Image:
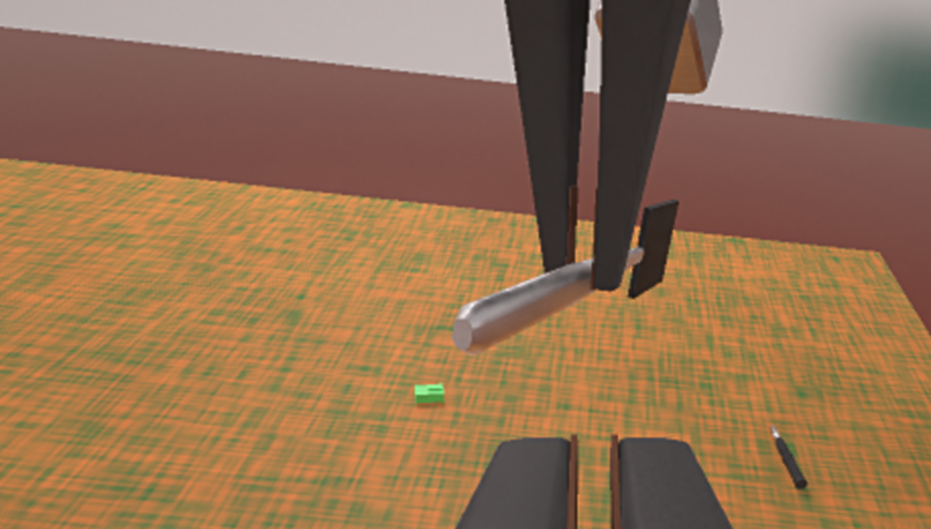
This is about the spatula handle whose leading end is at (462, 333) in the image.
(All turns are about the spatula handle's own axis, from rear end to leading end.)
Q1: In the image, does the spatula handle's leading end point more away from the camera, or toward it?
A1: Toward

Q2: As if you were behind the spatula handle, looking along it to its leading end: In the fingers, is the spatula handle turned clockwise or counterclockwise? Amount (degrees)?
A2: Counterclockwise, 8°
